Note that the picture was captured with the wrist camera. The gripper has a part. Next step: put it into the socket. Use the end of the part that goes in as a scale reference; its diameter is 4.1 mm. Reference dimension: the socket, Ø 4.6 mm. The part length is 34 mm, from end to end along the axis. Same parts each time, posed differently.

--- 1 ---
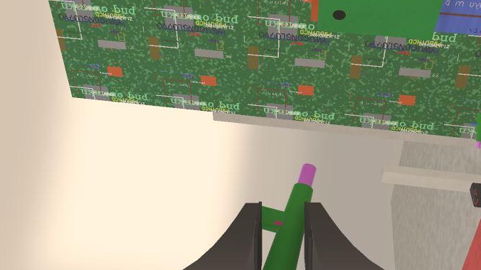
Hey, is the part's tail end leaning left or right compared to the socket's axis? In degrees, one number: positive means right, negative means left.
-8

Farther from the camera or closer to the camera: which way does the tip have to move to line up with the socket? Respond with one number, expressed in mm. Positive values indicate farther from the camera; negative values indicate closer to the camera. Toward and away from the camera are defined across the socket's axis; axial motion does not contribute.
-1.6

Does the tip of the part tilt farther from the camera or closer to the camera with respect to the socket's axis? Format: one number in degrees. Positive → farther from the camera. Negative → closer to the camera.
0

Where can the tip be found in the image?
(309, 167)

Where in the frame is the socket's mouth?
(339, 15)

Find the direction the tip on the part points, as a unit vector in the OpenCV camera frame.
[0.28, -0.75, 0.59]

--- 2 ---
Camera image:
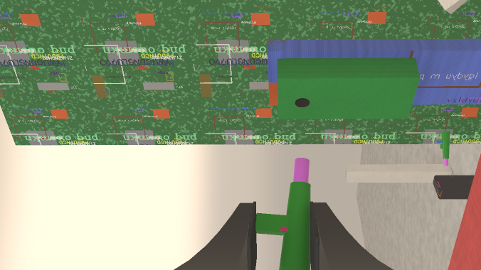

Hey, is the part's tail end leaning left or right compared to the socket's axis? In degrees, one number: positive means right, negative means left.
-6

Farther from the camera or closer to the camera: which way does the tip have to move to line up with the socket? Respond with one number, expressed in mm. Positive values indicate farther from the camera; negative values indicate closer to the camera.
3.2

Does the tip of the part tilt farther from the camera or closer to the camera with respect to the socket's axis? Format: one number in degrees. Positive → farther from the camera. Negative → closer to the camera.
-13

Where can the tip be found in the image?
(302, 160)

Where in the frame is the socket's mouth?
(302, 102)

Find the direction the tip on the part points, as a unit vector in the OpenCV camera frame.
[0.09, -0.90, 0.43]

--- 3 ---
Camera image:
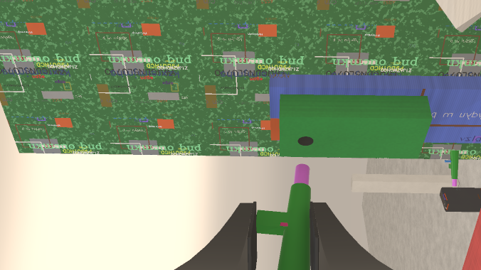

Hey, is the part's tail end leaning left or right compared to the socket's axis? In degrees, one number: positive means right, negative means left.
-4

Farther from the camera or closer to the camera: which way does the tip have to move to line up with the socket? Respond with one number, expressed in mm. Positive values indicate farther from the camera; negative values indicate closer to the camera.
-2.5

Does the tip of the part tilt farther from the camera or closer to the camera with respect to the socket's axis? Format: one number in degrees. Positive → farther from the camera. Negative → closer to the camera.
3

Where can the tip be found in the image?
(302, 167)

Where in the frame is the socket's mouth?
(305, 141)

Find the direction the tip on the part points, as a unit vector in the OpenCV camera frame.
[0.10, -0.73, 0.67]

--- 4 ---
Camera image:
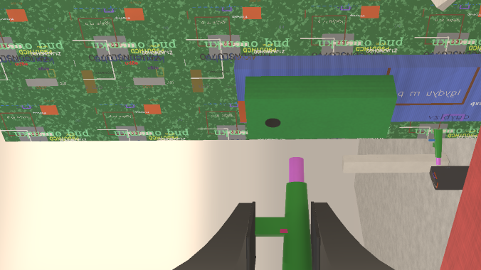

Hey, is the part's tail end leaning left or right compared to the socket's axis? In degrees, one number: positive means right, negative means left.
-1

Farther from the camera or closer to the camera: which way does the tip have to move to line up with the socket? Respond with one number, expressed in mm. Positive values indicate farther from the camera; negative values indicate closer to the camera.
0.5

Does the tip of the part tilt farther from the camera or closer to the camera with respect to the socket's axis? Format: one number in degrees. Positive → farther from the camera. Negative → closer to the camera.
-16

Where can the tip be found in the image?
(296, 158)

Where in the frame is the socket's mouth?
(272, 122)

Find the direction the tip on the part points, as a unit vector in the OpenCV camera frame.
[0.00, -0.93, 0.38]

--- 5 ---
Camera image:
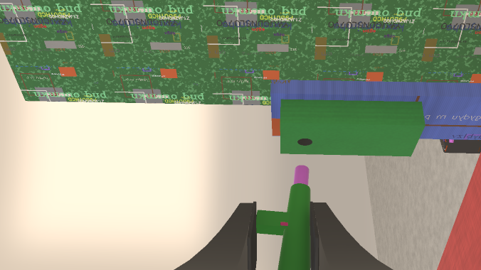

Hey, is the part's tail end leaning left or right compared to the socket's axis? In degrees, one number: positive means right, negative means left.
-3

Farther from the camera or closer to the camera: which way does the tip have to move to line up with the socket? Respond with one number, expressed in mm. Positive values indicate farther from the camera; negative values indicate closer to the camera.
5.0

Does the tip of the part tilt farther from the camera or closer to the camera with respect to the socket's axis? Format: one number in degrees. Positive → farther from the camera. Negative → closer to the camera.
12

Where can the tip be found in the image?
(302, 169)

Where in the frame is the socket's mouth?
(304, 142)

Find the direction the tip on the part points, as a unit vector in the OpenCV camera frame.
[0.10, -0.71, 0.70]

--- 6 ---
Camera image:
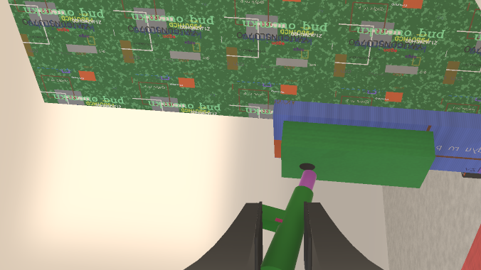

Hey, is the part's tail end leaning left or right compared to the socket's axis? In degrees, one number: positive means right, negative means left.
-11

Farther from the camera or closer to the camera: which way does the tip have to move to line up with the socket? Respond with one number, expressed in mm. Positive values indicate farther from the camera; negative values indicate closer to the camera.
0.4

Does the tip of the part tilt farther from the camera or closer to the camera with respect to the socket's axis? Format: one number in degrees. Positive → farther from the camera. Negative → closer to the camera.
15

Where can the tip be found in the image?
(310, 174)

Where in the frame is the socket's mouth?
(307, 166)

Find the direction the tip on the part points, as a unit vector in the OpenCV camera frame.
[0.29, -0.62, 0.73]

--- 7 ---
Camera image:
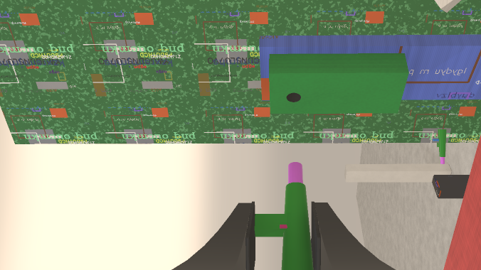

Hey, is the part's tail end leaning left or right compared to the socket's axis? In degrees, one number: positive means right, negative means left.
0

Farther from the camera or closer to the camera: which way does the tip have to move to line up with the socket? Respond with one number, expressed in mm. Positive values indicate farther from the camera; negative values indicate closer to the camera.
0.0

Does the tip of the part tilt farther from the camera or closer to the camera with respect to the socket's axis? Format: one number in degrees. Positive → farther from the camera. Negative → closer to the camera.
0

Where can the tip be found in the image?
(295, 165)

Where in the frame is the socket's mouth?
(293, 97)

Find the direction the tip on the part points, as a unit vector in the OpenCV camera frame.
[0.00, -0.78, 0.63]
